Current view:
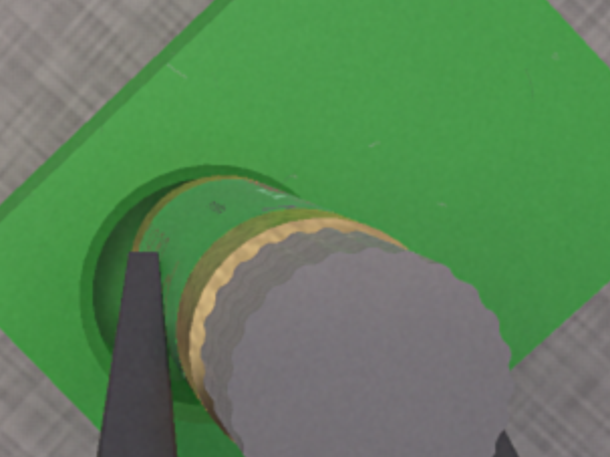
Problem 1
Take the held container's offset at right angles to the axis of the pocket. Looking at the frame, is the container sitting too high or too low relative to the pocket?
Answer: Too high
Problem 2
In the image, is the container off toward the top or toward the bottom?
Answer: Top
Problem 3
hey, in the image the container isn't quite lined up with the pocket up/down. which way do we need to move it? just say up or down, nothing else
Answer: down
